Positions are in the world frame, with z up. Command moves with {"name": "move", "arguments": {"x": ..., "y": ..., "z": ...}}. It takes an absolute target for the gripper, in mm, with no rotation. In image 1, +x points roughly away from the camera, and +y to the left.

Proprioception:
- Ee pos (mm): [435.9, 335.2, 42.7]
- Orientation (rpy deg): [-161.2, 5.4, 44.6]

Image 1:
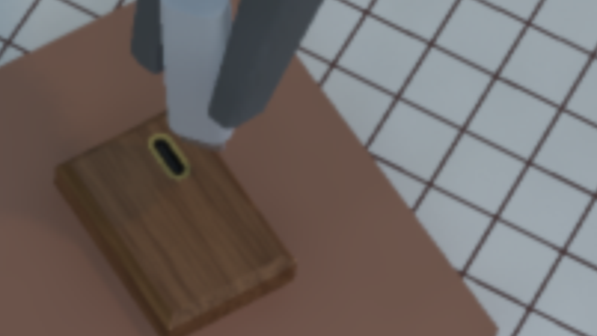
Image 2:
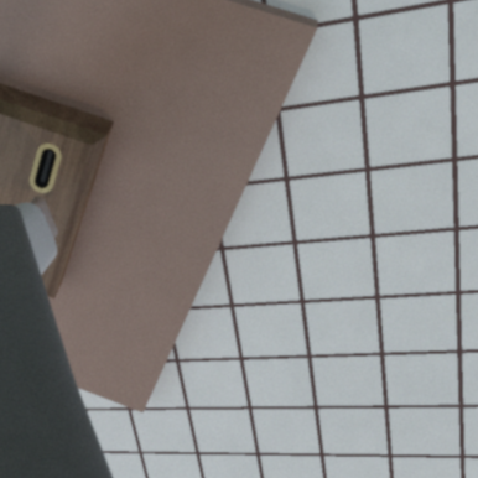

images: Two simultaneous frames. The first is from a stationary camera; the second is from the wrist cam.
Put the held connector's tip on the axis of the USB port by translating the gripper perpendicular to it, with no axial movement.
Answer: {"name": "move", "arguments": {"x": 437.9, "y": 340.6, "z": 42.7}}
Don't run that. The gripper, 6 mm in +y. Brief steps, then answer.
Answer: Now at [435.9, 335.2, 42.7]
Move by [0.0, 6.0, 0.0]
x: 435.9 + 0.0 = 435.9
y: 335.2 + 6.0 = 341.2
z: 42.7 + 0.0 = 42.7
Answer: {"name": "move", "arguments": {"x": 435.9, "y": 341.2, "z": 42.7}}
